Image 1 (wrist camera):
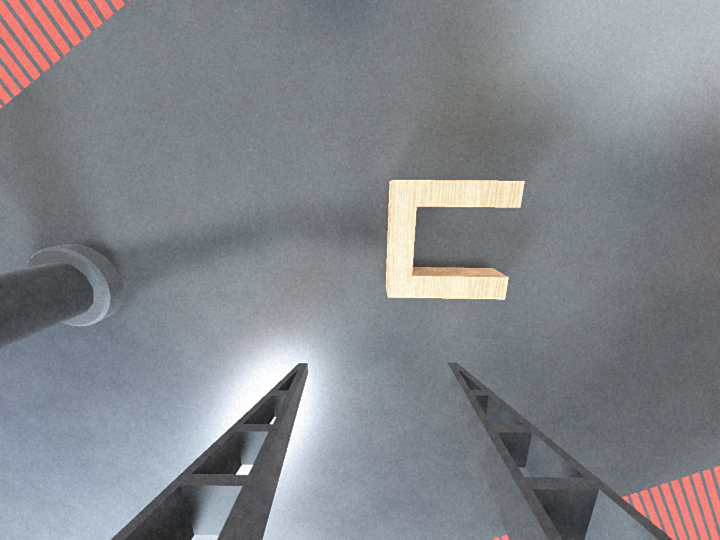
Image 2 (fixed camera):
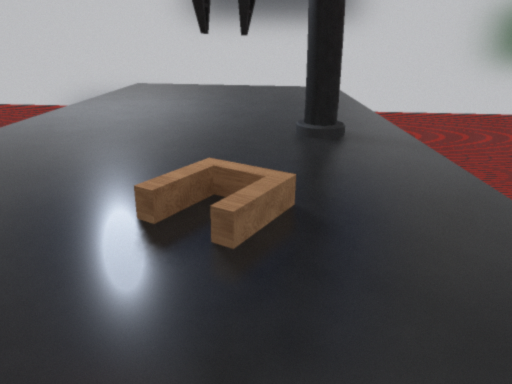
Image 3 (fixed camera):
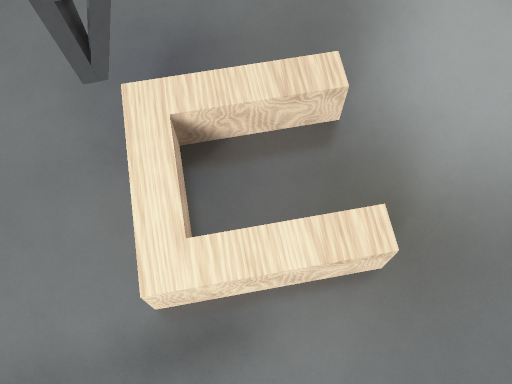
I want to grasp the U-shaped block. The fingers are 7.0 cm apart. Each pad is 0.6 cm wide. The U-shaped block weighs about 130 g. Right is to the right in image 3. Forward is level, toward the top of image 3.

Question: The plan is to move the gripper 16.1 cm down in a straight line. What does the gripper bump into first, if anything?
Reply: The U-shaped block
